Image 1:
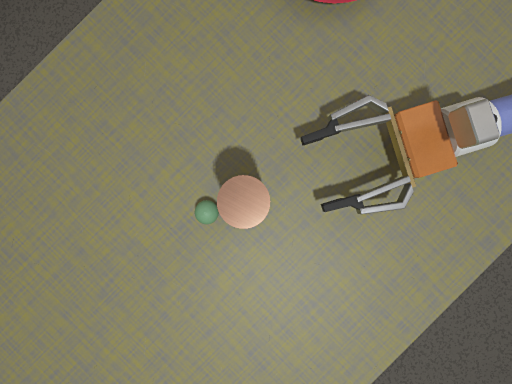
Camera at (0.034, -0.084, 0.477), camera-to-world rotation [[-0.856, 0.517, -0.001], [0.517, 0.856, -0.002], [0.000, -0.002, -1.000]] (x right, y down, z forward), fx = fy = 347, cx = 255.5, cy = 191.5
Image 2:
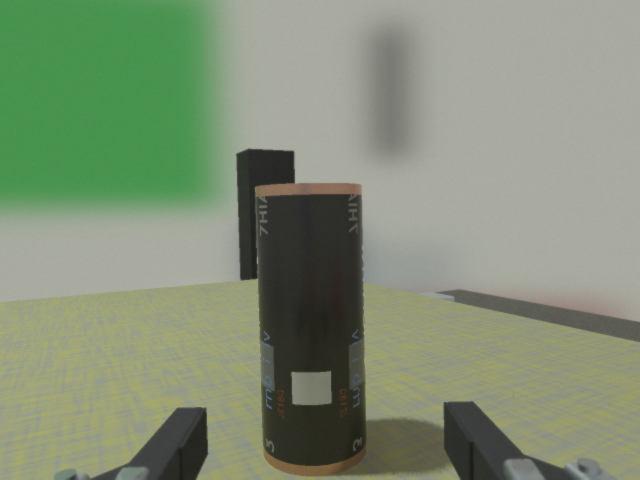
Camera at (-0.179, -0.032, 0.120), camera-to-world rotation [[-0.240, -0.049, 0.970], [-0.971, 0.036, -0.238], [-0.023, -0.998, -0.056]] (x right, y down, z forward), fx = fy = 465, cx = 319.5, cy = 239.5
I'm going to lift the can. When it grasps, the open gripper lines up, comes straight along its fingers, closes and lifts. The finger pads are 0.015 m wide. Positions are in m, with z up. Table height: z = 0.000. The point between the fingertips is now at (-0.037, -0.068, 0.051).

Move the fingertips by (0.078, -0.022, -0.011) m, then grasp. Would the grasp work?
Yes.

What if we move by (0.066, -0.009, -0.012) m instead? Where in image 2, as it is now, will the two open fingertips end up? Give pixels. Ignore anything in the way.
(226, 389) and (389, 386)

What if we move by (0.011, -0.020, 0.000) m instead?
(265, 408) and (478, 404)

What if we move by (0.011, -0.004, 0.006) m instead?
(217, 396) and (436, 391)
